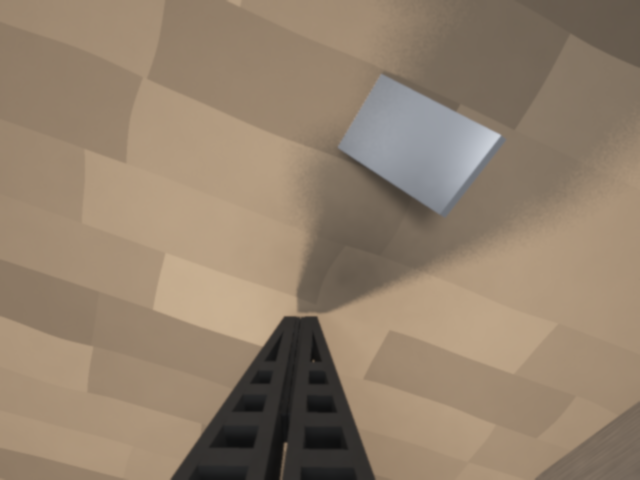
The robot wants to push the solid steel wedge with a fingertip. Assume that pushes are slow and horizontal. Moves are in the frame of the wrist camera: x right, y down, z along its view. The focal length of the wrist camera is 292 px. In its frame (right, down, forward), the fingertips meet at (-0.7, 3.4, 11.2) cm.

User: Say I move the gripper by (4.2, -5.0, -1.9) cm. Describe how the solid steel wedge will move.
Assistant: It slides, and turns counterclockwise by about 30° (seen from above).

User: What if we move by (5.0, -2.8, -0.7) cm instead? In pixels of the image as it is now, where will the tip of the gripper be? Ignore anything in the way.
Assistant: (440, 256)

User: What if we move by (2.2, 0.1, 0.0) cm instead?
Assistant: (357, 330)

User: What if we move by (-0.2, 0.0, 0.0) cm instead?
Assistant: (294, 327)

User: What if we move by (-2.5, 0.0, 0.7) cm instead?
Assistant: (241, 322)
